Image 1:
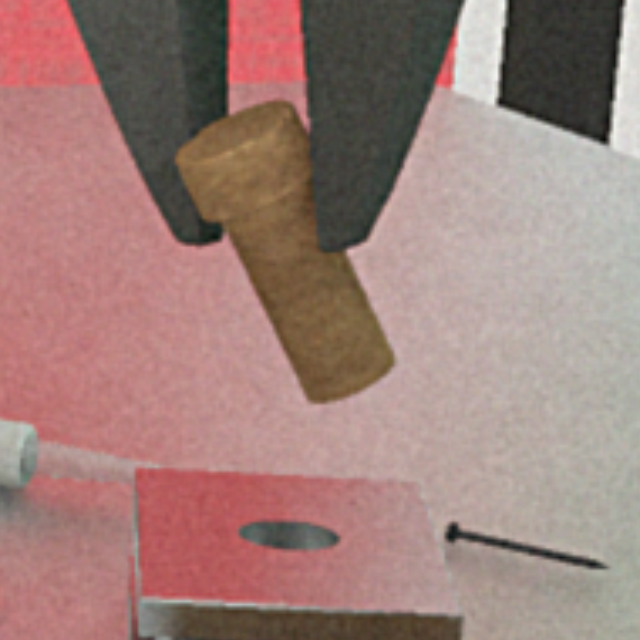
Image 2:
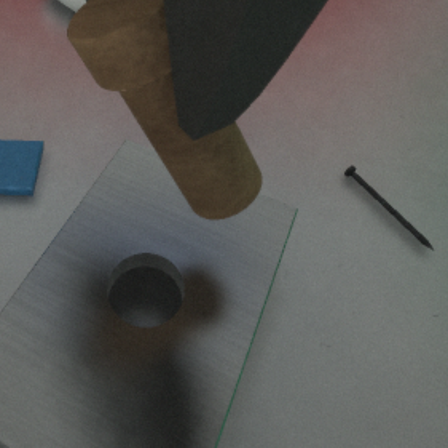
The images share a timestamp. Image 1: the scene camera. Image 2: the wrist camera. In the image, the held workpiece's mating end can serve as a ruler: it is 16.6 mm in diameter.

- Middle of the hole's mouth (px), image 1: (289, 535)
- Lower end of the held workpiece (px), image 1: (351, 377)
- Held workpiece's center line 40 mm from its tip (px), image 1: (252, 170)
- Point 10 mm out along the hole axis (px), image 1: (293, 477)
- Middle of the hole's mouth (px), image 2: (146, 288)
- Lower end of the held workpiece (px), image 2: (224, 187)
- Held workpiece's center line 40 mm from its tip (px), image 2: (139, 36)
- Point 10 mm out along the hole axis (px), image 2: (147, 264)
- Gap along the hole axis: 23.2 mm
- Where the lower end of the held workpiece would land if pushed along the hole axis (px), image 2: (212, 247)
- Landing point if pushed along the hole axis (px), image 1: (340, 510)

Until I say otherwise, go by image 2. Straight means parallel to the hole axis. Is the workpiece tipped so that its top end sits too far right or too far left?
left

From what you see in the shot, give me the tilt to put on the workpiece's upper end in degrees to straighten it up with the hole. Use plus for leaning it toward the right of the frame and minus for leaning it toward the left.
29°

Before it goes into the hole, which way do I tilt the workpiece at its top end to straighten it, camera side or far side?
Camera side

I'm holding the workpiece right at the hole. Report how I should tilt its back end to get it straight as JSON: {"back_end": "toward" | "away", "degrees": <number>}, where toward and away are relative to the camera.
{"back_end": "toward", "degrees": 4}

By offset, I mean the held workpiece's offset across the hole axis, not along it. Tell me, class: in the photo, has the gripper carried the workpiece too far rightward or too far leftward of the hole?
It has carried it too far rightward.

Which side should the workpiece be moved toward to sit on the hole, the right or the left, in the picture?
left

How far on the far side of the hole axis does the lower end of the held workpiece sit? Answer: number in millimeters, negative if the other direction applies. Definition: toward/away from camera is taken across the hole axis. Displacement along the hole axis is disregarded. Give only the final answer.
12.6

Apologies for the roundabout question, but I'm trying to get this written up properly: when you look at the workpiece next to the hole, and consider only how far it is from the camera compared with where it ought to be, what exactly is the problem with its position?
It's too far from the camera

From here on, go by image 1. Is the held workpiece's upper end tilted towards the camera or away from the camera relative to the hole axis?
Towards

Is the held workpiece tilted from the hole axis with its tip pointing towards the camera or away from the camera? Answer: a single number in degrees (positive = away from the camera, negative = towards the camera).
8
